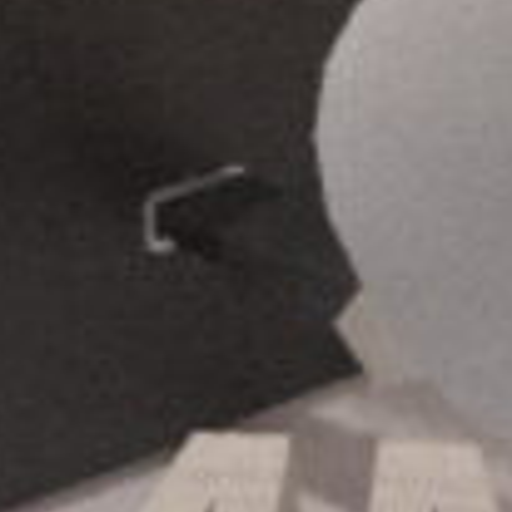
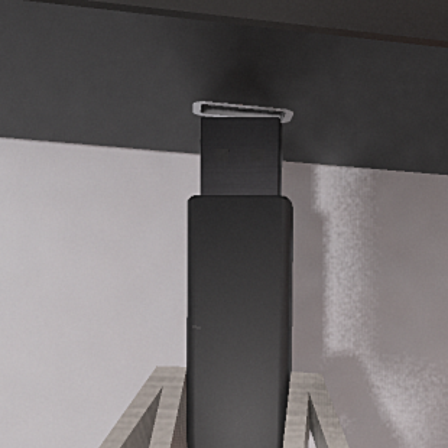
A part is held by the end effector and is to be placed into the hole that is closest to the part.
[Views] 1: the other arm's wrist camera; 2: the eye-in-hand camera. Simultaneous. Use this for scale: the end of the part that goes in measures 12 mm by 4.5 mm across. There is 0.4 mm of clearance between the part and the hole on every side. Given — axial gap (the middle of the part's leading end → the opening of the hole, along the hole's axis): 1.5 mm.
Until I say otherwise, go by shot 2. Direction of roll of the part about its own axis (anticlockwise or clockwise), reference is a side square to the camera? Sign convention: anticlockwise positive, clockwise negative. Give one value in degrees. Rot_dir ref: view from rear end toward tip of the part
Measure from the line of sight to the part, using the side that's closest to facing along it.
8
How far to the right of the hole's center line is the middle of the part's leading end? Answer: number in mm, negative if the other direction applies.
-0.1
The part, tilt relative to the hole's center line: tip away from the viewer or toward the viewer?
away
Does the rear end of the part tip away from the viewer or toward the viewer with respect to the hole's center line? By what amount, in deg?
toward, 3°
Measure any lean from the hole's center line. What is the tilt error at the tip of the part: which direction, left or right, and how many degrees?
Left, 2°
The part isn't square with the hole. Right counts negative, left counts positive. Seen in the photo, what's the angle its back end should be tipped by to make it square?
2°
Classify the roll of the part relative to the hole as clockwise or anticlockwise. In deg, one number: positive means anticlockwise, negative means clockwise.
12
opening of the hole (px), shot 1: [196, 209]
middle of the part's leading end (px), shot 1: [203, 207]
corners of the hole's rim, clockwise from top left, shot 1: [152, 202], [237, 175], [239, 215], [155, 243]
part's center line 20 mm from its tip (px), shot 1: [314, 250]
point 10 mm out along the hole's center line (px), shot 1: [249, 234]
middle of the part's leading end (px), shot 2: [242, 121]
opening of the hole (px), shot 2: [242, 112]
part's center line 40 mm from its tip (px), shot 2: [239, 384]
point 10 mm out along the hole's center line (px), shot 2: [240, 179]
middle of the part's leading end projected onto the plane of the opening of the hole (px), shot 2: [242, 111]
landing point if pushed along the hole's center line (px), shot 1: [195, 204]
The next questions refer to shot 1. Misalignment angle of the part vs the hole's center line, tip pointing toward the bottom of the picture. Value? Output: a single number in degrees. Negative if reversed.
3
